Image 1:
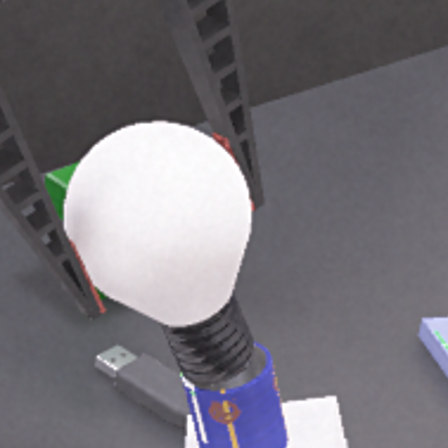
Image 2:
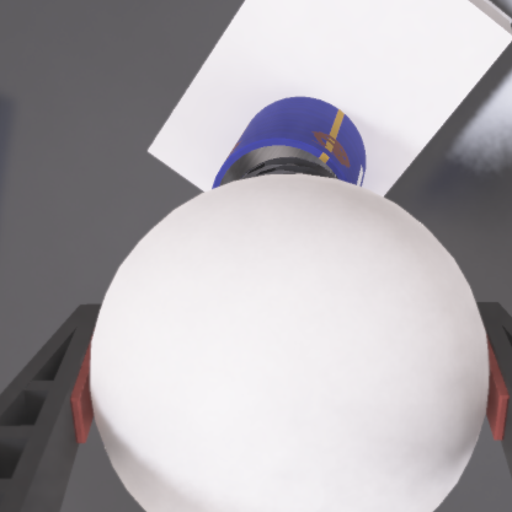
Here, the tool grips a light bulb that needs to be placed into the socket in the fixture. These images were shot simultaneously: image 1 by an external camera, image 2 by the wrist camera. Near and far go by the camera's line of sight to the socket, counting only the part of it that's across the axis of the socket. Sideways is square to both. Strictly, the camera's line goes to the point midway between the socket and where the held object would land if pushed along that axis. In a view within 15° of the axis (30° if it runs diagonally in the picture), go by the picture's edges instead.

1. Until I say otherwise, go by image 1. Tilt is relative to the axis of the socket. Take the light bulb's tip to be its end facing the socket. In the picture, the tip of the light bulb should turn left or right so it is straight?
left
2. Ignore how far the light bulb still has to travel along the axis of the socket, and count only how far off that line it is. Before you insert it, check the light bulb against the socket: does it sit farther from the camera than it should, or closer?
Closer
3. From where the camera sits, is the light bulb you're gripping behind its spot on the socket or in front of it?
In front
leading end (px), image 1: (219, 360)
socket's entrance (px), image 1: (225, 365)
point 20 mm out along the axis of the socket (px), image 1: (214, 315)
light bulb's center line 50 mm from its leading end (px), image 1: (167, 240)
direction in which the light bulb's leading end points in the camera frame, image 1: [0.38, 0.74, 0.55]
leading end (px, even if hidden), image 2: (288, 215)
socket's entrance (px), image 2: (281, 210)
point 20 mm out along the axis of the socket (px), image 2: (265, 248)
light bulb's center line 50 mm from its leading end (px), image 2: (289, 340)
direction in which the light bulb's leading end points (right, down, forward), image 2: [-0.01, -0.51, 0.86]
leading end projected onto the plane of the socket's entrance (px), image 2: (291, 210)
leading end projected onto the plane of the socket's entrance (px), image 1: (221, 368)
